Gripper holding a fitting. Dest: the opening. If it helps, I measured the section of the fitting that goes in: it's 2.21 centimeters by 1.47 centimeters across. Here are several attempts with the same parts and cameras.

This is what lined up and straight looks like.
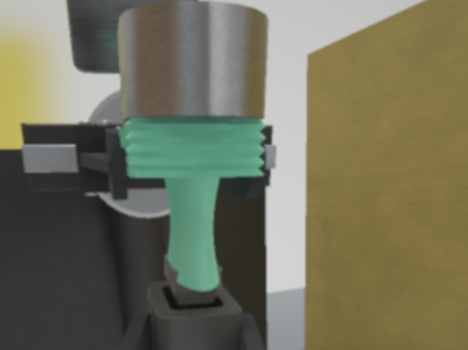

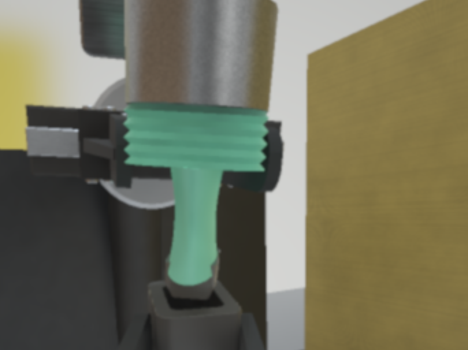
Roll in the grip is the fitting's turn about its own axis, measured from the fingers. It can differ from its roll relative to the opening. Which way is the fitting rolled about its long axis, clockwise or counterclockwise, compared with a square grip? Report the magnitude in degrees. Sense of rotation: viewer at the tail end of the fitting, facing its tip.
clockwise, 16°
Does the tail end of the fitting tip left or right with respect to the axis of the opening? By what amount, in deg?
right, 3°
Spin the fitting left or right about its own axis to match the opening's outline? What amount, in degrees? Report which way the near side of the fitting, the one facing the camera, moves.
right, 16°
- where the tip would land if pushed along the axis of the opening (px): (192, 297)

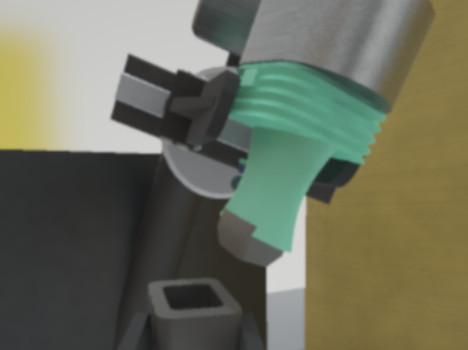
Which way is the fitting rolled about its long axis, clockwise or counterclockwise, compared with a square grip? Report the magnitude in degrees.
counterclockwise, 16°
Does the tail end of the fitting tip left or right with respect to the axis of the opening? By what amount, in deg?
right, 20°
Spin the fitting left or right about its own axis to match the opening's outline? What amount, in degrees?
left, 10°
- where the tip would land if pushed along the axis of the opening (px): (241, 290)

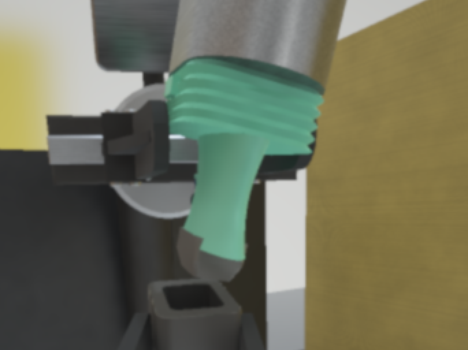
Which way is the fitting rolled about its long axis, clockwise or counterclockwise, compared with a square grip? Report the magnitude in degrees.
counterclockwise, 4°
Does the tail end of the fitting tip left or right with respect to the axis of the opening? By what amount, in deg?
right, 11°
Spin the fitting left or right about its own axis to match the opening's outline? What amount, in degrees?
left, 4°
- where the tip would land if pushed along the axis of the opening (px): (204, 303)

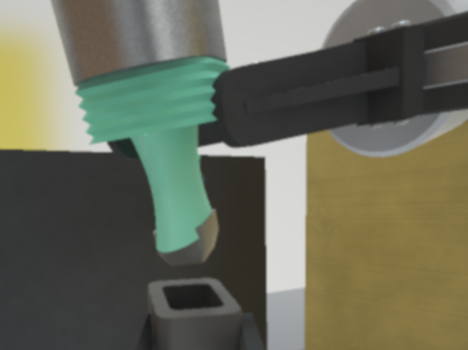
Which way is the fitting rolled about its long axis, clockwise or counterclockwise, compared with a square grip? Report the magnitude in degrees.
counterclockwise, 30°
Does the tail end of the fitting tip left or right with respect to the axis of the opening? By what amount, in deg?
left, 10°
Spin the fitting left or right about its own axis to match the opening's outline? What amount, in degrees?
right, 25°
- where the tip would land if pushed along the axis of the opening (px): (193, 293)

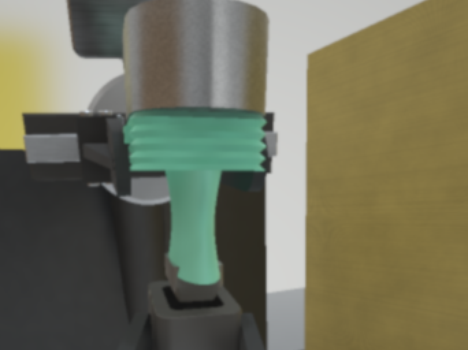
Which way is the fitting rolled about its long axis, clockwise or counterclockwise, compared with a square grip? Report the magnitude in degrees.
0°
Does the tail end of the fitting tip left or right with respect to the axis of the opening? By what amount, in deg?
0°
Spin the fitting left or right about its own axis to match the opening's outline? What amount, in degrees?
0°
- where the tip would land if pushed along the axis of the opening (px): (192, 295)

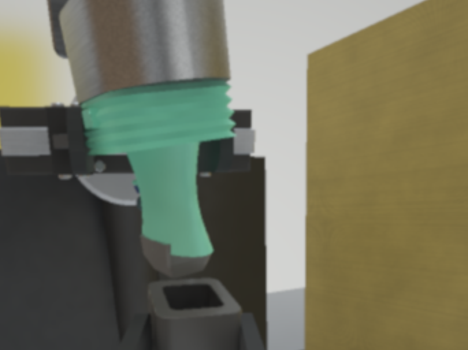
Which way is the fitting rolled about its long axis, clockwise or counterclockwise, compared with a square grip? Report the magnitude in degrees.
counterclockwise, 17°
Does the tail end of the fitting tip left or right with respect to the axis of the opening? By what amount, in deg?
left, 7°
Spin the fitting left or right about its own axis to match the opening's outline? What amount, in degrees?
left, 17°
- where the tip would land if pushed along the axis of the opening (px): (178, 291)

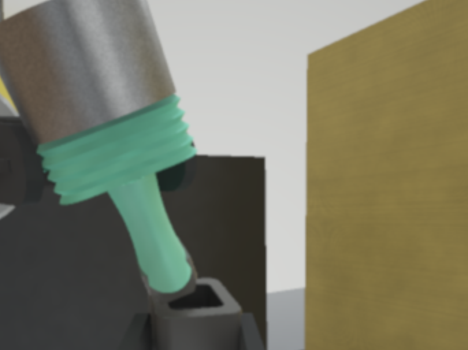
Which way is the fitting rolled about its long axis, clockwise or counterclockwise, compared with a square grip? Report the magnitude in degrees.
clockwise, 31°
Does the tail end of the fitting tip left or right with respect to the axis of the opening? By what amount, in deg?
left, 18°
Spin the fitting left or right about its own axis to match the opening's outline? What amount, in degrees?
left, 1°
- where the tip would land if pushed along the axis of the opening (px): (174, 299)
